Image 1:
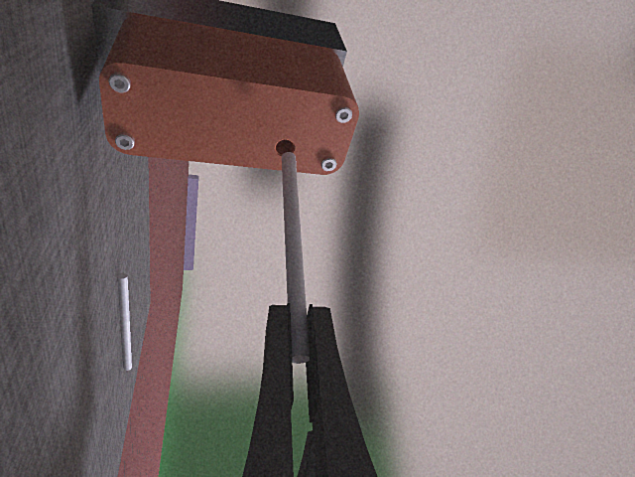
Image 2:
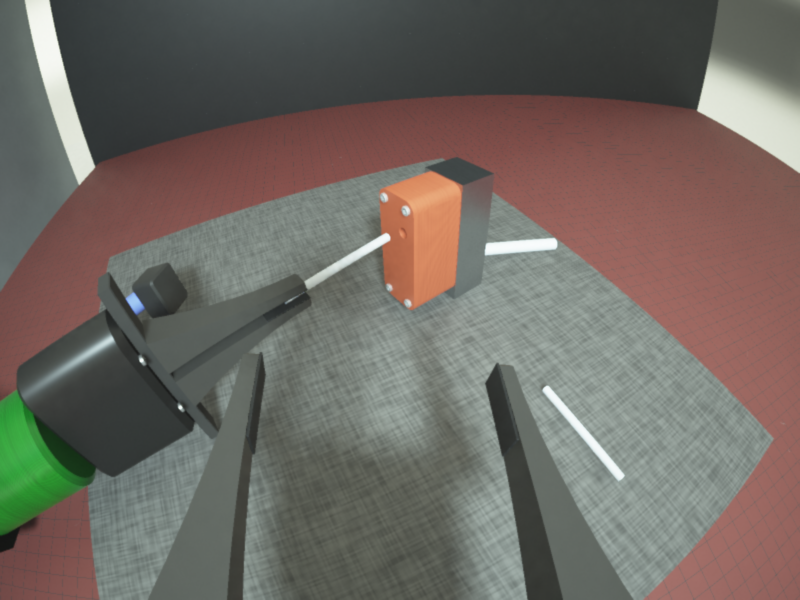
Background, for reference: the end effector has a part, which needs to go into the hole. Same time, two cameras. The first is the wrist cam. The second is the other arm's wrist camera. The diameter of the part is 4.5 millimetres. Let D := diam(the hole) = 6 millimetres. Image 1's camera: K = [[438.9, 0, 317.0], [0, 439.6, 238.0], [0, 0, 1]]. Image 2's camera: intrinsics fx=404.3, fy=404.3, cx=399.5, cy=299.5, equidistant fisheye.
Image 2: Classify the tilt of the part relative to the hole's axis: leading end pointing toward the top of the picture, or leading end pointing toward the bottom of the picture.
Up
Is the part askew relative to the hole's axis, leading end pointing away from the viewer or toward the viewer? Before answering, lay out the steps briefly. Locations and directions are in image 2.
Leading end at (387, 237)
50 mm back along its center line: (311, 282)
If it were straight, that would be at (305, 275)
The difference has a component of 1.5 px toward the viewer
At about 0.55 px/mm, that's 1.5 / 0.55 = 2.7 mm
Its tail end leans asin(2.7 / 50) = 3° that way, so its leading end points away from the viewer
Final answer: Away
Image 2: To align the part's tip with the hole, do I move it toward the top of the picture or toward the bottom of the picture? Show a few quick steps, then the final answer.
Leading end at (387, 237), hole at (403, 233)
Gap along the axis ≈ 8.8 mm
Pushed straight in, it lands at (400, 231)
Its miss has a component of 2.9 px toward the top of the picture
Scale that way ≈ 1.82 px/mm
Offset = 2.9 / 1.82 = 1.6 mm
Final answer: Down
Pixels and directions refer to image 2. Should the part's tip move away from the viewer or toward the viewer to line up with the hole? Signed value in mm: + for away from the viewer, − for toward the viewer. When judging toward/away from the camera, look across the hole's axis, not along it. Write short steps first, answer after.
Image 2: leading end at (387, 237), hole at (403, 233)
Image 1: leading end at (288, 157), hole at (284, 148)
Let g be the gap along the axis, d the offset away from image 2's camera, and s the offset downward in image 2
s ≈ -1.6 mm
In image 2 it looks 8.6 mm out along the axis: 0.86 g + 0.51 d = 8.6
In image 1 it looks 3.0 mm out along the axis: 0.57 g - 0.76 d + 0.31 s = 3.0
Solving: g = 8.8 mm, d = 2.0 mm
Final answer: -2.0
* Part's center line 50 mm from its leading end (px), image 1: (296, 295)
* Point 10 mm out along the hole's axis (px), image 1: (287, 166)
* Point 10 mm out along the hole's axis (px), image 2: (388, 239)
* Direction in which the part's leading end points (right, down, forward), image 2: [0.72, -0.51, 0.47]
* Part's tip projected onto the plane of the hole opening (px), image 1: (286, 141)
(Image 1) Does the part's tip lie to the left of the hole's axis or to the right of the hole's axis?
Right
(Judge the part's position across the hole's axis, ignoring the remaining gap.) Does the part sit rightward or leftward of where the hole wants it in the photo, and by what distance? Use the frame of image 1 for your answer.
Rightward, 0.7 mm
